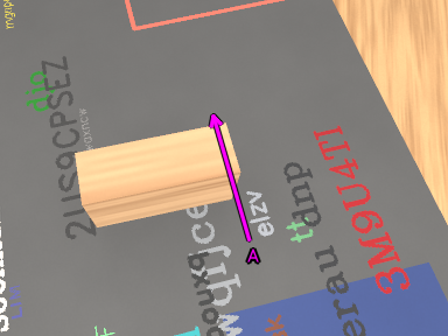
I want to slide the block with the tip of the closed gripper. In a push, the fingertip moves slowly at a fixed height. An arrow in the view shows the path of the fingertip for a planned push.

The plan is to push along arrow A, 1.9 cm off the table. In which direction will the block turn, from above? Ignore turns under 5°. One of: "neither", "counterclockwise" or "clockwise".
counterclockwise
